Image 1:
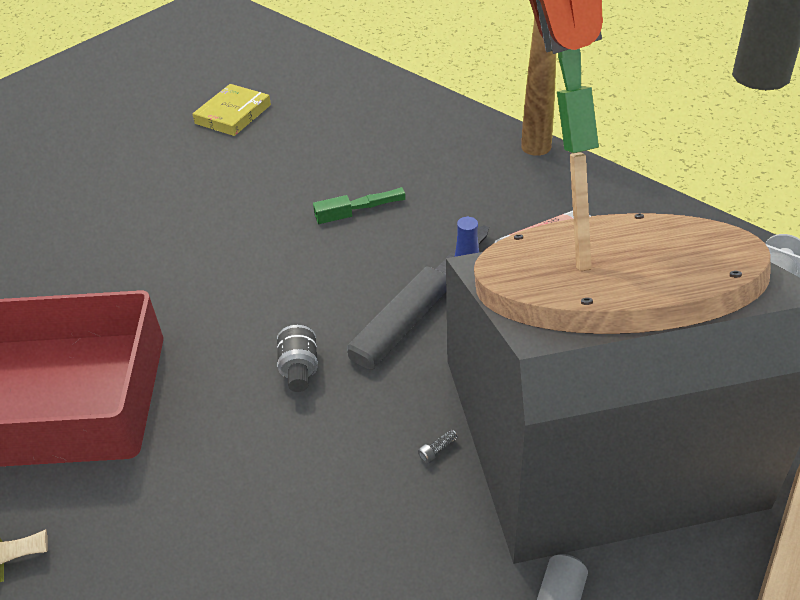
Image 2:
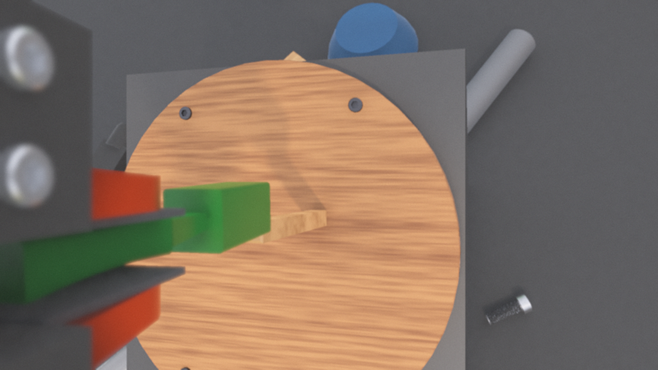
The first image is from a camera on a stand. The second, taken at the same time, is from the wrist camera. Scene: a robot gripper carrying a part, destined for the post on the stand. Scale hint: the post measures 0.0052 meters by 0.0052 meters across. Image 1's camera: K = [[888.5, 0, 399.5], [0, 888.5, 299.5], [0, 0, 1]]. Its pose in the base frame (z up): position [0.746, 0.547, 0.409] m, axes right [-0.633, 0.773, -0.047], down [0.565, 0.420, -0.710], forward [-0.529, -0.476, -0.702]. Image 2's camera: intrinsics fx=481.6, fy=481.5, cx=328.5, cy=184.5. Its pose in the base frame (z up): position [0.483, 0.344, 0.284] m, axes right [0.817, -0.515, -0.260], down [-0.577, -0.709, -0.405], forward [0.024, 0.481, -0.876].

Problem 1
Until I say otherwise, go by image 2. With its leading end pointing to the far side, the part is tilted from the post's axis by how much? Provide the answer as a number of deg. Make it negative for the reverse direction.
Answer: +2.9

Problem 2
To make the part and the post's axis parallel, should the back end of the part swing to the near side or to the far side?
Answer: Far side

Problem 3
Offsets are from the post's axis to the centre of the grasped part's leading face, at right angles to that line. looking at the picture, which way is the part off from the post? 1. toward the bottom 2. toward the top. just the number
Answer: 2

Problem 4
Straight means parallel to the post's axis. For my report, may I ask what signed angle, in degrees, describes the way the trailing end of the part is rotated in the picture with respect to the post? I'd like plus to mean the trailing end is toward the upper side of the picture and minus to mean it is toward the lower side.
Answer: -3.7°

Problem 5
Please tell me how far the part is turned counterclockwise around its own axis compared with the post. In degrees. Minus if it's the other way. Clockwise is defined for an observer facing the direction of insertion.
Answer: 0.0

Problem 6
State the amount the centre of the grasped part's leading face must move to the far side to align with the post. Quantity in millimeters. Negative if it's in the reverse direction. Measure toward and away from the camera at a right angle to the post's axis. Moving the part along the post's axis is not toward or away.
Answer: +1.3

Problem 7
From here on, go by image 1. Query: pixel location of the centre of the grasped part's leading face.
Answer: (581, 148)

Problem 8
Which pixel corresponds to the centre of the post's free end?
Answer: (577, 153)

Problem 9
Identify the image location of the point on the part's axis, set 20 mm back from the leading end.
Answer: (575, 100)

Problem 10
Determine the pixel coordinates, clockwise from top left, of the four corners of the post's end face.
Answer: (571, 153), (580, 152), (583, 153), (574, 155)

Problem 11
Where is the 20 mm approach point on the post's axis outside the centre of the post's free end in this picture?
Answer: (575, 106)

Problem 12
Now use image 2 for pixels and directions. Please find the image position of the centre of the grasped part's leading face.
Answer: (247, 207)

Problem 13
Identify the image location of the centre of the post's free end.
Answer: (251, 232)

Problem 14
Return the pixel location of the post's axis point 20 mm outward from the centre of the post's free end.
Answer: (206, 241)

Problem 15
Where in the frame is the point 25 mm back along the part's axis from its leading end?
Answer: (191, 221)

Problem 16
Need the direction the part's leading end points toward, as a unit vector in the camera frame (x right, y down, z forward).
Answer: [0.23, -0.06, 0.97]

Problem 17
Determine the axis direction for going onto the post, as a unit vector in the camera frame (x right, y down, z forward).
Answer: [0.28, 0.00, 0.96]

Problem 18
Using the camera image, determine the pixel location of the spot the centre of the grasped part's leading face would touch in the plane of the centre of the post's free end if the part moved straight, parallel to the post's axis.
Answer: (253, 206)

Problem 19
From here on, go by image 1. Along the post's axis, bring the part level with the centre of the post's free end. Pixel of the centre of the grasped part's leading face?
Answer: (582, 156)
